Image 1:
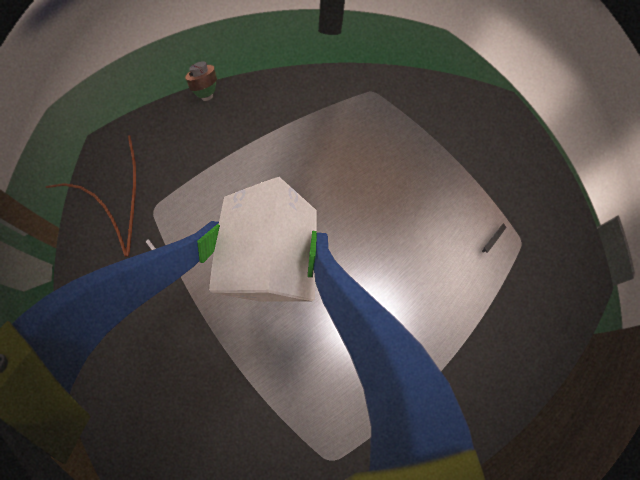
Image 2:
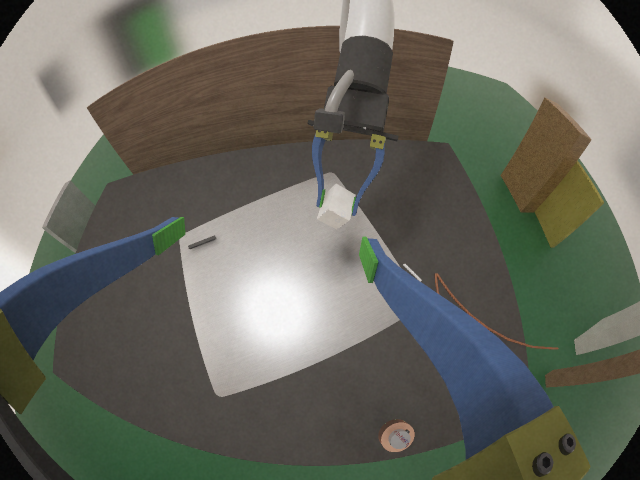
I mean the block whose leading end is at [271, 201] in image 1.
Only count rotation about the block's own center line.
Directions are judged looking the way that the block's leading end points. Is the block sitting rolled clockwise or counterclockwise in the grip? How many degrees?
Counterclockwise, 31 degrees
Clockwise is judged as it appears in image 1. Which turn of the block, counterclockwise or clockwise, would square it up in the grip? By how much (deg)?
Clockwise, 31 degrees
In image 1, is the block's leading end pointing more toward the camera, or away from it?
Away
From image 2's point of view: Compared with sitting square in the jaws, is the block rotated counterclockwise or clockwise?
Clockwise
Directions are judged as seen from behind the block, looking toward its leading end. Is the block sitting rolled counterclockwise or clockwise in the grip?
Counterclockwise
